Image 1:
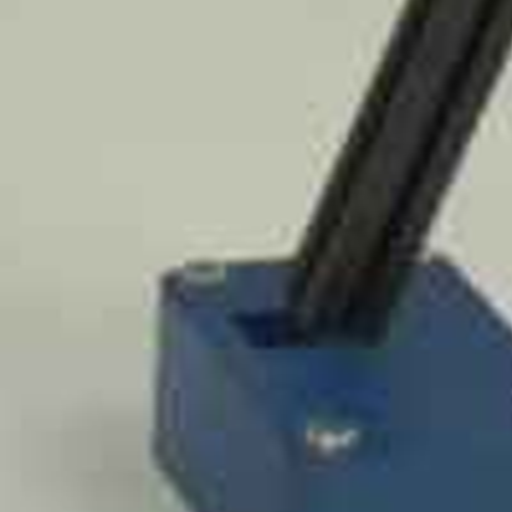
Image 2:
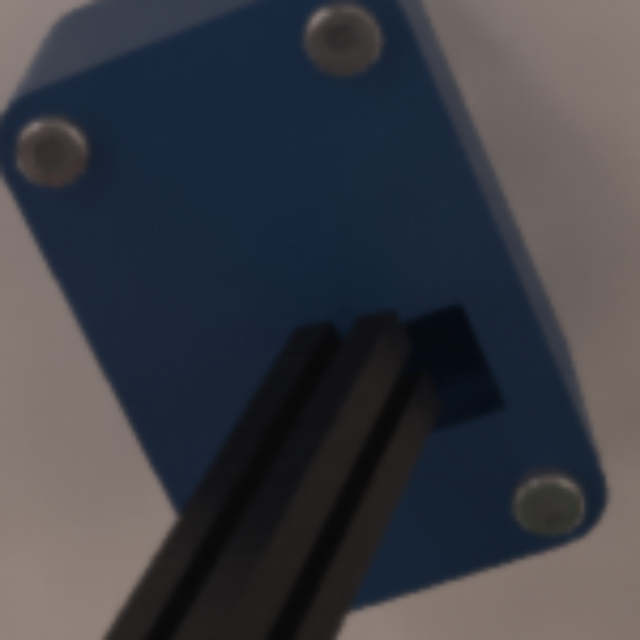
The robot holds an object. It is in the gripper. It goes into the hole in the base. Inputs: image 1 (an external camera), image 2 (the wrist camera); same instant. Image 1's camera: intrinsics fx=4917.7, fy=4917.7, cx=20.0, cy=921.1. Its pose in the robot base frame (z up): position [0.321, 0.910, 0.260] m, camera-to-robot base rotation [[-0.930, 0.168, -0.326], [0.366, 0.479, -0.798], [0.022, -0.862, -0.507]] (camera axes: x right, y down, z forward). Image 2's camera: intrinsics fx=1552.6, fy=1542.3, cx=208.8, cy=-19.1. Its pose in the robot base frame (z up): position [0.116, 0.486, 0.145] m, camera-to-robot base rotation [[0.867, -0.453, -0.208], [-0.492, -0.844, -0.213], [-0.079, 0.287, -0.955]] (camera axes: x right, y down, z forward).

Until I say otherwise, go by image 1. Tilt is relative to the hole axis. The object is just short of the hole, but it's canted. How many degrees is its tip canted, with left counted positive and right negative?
+20.2°
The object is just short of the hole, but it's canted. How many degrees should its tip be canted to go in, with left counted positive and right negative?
-20.2°
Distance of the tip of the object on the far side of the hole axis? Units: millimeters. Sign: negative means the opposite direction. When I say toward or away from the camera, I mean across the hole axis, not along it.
-2.5
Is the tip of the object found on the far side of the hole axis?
no
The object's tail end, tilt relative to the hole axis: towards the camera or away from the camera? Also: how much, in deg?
7.8° away
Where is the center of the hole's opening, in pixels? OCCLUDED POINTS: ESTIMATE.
(286,328)
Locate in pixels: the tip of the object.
(327,319)
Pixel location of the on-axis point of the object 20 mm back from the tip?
(395,167)
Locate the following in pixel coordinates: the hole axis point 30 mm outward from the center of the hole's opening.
(299,90)
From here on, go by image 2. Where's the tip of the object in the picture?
(368,365)
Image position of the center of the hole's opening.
(424,375)
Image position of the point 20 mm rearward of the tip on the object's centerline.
(283,524)
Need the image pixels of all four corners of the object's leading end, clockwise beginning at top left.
(295,326), (395,309), (442,405), (343,418)
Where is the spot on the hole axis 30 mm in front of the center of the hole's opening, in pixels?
(447,602)
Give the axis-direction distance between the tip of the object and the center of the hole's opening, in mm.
2.4
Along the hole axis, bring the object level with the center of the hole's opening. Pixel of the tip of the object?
(367,351)
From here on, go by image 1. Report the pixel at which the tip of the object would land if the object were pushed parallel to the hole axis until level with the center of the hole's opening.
(326,338)
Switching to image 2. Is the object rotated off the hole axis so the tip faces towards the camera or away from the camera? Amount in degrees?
7.3° towards
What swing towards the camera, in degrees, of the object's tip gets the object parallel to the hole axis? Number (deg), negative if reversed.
-7.3
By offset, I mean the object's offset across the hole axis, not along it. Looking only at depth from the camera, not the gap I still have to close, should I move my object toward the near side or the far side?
Toward the far side.
